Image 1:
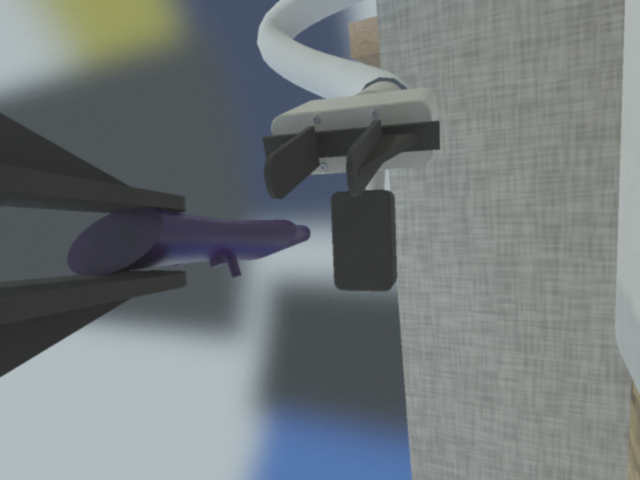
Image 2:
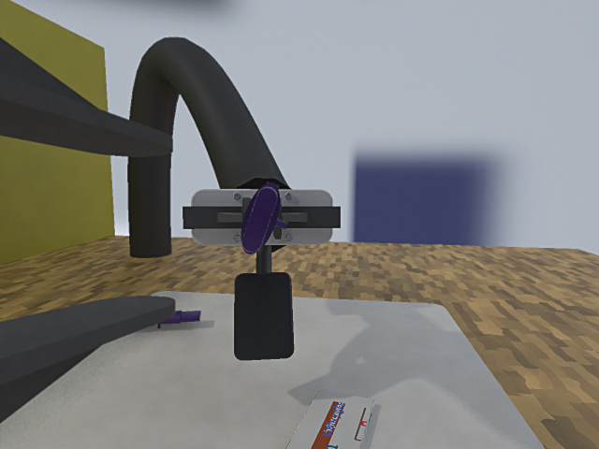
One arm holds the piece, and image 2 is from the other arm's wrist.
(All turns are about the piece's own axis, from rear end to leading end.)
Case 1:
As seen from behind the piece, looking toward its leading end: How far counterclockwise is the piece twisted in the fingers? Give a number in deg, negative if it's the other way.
19
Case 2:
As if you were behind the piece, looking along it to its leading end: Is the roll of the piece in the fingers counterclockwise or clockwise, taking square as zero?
counterclockwise
